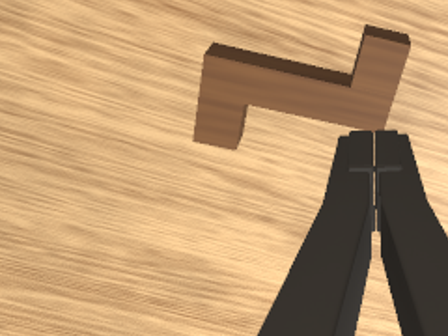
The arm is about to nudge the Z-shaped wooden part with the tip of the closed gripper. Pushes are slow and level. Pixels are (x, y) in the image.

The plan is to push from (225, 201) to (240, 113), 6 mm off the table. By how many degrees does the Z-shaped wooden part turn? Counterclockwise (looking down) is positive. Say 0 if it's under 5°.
-19

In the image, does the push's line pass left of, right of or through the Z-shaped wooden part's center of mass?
Left of it

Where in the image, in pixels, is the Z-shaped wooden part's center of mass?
(299, 88)
